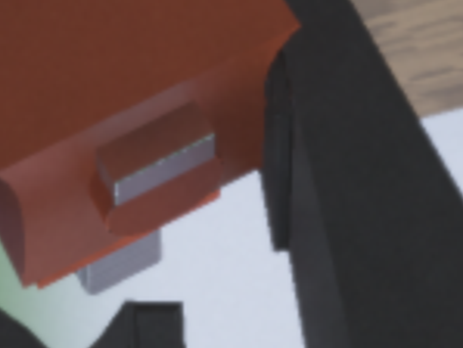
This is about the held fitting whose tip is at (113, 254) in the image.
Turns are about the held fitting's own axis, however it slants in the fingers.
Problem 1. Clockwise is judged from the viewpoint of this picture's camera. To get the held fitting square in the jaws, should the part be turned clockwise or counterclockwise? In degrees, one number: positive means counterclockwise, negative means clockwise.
-23

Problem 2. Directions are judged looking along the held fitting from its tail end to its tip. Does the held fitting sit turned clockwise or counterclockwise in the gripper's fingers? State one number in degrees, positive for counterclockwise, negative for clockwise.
23

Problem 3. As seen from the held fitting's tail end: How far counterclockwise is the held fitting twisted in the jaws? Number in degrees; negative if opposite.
23
